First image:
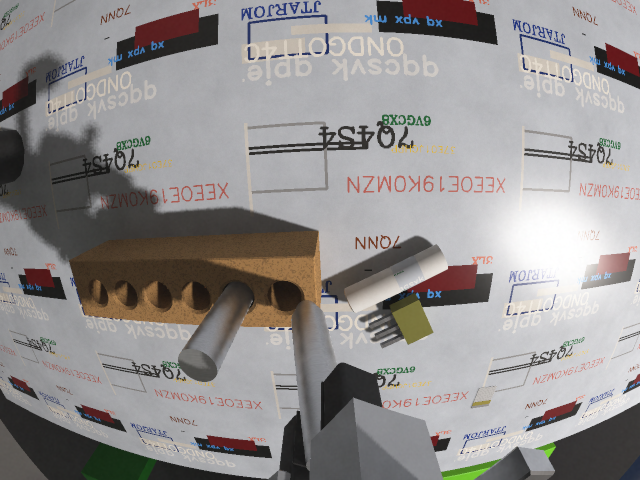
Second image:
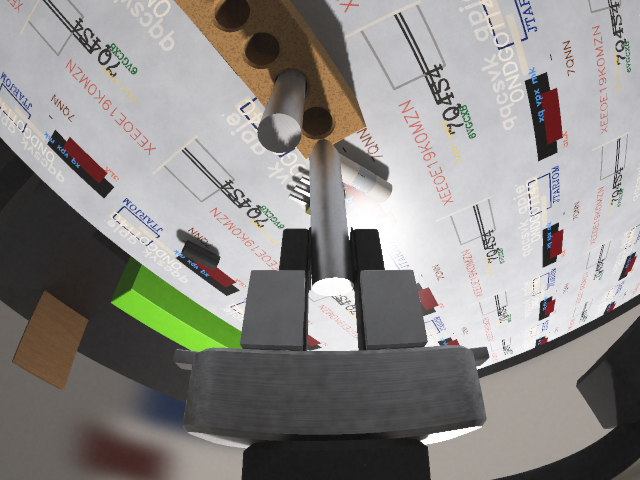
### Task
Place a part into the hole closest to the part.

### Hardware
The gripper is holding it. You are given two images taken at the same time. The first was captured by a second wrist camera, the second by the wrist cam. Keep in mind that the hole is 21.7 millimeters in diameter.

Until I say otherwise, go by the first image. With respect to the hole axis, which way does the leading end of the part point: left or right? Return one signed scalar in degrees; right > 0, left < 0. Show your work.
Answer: Leading end at [306, 308]
50 mm back along its center line: [316, 365]
If it were straight, that would be at [298, 360]
The difference has a component of 18.7 px right
At about 2.16 px/mm, that's 18.7 / 2.16 = 8.7 mm
Its tail end leans asin(8.7 / 50) = 10° that way, so its leading end points left
Answer: -10
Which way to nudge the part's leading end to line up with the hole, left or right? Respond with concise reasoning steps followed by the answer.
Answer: Leading end at [306, 308], hole at [284, 297]
Gap along the axis ≈ 7.6 mm
Pushed straight in, it lands at [307, 302]
Its miss has a component of 23.8 px right
Scale that way ≈ 1.61 px/mm
Offset = 23.8 / 1.61 = 14.8 mm
Answer: left
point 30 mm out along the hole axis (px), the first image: [276, 322]
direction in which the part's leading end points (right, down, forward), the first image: [-0.13, -0.34, 0.93]
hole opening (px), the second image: [316, 122]
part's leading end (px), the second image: [323, 146]
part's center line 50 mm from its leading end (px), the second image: [327, 201]
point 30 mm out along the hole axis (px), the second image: [316, 143]
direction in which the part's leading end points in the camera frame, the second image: [-0.04, -0.82, 0.57]
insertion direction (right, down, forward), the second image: [-0.01, -0.71, 0.70]
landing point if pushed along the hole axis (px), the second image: [323, 141]
